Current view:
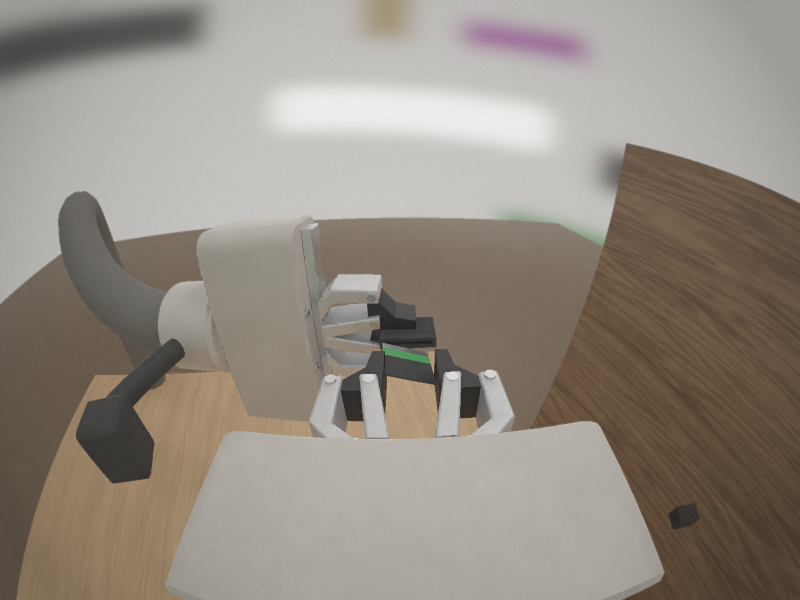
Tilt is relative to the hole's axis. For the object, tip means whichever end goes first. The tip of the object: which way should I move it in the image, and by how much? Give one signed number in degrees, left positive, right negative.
-5.9°
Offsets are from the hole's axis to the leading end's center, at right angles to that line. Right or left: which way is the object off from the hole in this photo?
It's off to the left.
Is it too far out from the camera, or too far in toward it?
Too far out from the camera, 1.2 mm.
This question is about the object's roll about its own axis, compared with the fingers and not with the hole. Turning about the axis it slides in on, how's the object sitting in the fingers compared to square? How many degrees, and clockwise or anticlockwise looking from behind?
20.1 degrees clockwise
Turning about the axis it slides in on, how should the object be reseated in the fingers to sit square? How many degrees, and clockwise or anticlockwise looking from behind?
20.1 degrees anticlockwise
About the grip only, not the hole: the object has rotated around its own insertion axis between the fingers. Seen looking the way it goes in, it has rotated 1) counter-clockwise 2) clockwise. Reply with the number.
2
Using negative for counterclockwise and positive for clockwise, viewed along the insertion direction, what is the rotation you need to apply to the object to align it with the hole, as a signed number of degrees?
-19.8°
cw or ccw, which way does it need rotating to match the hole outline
ccw
